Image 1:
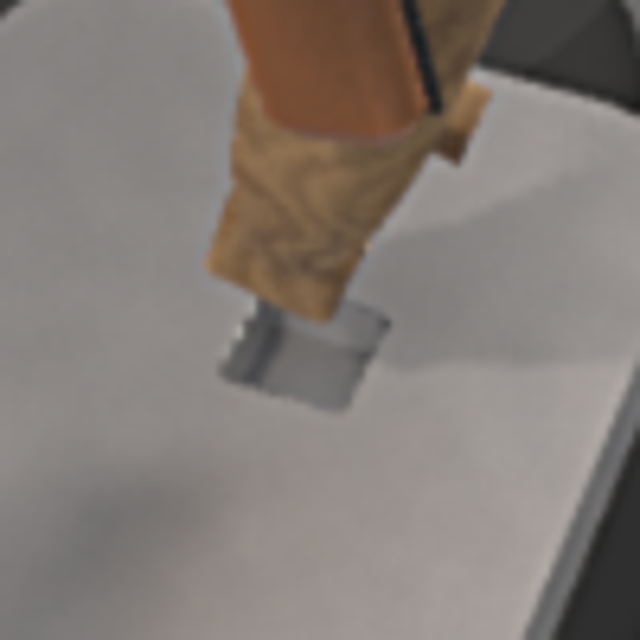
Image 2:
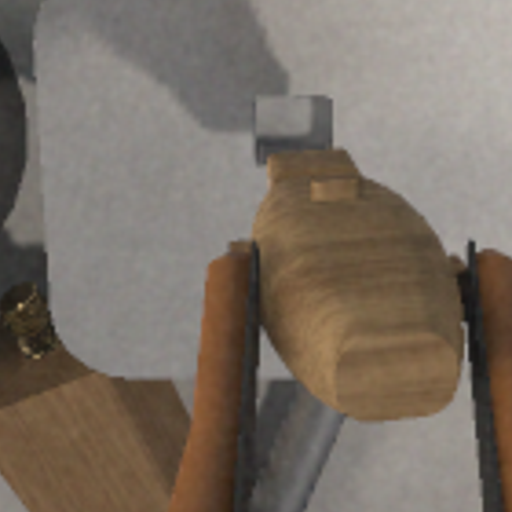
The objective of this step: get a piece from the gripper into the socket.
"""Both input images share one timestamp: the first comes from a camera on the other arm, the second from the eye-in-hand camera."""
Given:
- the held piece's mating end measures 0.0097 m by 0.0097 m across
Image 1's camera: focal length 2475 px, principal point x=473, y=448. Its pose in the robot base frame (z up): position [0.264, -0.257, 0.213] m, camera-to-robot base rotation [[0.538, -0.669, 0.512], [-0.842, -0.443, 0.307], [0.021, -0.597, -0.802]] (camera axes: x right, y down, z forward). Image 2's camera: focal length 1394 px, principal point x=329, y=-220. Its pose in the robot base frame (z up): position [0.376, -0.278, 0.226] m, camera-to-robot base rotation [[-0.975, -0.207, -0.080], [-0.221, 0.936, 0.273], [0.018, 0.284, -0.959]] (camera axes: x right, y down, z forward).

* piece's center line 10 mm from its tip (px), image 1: x=317, y=178
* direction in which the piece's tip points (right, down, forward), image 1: [-0.25, 0.39, 0.89]
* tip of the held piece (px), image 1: x=290, y=247

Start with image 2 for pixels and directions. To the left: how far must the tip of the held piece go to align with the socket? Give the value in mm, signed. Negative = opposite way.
2

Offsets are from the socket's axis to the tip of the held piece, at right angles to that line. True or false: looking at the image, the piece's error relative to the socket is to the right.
True

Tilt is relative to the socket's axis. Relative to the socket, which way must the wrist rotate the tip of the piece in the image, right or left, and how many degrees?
Right, 7 degrees

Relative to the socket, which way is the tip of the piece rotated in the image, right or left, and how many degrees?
Left, 7 degrees
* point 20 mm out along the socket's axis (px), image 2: x=292, y=225
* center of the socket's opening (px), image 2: x=293, y=132
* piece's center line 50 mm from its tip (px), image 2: x=390, y=364

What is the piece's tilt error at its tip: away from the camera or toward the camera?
The tip is off by 17° away from the camera.
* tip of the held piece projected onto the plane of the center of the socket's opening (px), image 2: x=308, y=131
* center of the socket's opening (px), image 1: x=304, y=346

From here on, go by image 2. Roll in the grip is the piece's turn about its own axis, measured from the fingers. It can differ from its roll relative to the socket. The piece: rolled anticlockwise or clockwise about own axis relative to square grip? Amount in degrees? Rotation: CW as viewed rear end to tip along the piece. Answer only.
anticlockwise, 2°
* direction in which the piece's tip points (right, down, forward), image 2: [-0.15, 0.01, 0.99]
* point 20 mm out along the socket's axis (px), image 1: x=295, y=161
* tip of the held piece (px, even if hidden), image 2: x=309, y=190
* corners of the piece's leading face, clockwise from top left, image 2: x=268, y=154, x=346, y=148, x=349, y=226, x=271, y=233
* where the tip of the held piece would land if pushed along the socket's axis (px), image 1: x=297, y=365
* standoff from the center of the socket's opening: 13 mm
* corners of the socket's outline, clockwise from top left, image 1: x=269, y=280, x=391, y=316, x=342, y=414, x=216, y=376

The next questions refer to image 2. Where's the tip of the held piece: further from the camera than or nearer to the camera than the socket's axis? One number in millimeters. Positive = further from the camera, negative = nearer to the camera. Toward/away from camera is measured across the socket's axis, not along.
0

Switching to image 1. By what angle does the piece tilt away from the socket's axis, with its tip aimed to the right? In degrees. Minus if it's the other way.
-12

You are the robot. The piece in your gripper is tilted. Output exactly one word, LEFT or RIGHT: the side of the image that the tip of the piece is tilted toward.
LEFT
